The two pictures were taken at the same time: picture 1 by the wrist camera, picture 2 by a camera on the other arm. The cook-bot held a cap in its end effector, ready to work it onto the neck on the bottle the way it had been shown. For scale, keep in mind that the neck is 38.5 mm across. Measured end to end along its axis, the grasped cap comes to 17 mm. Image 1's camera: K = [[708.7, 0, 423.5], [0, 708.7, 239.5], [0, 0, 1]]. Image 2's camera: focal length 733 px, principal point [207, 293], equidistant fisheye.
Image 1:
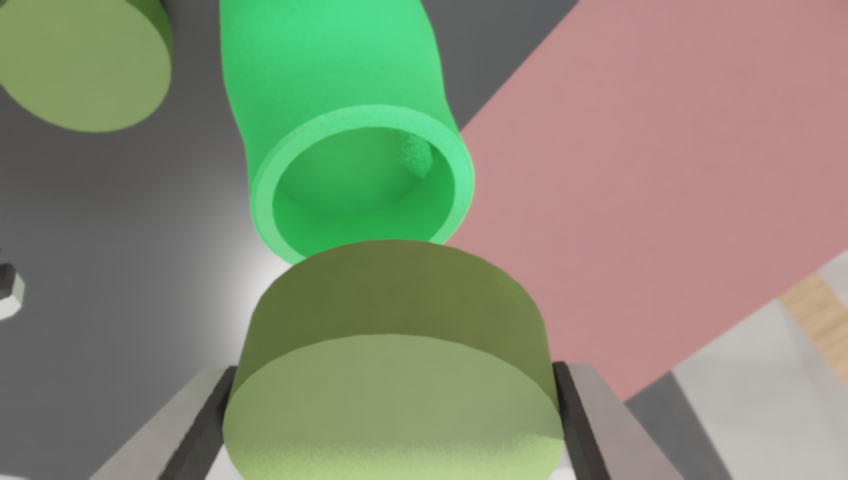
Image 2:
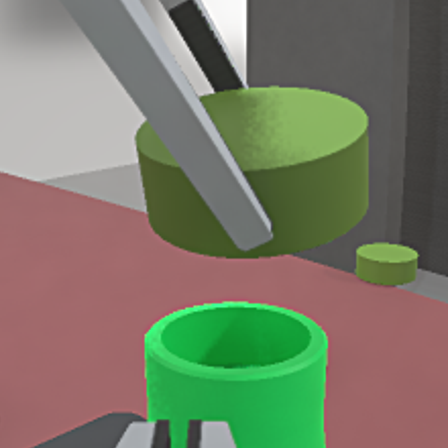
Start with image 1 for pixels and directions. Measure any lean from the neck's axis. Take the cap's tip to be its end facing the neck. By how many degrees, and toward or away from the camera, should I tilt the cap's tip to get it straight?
6.2 degrees, toward the camera.

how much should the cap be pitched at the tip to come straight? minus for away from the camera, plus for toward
+6.2°

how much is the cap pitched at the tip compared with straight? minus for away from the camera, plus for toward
-6.2°

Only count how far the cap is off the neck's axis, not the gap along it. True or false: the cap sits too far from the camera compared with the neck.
True

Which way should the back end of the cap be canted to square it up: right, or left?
It should be canted right.

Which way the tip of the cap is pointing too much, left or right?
It points too much to the right.
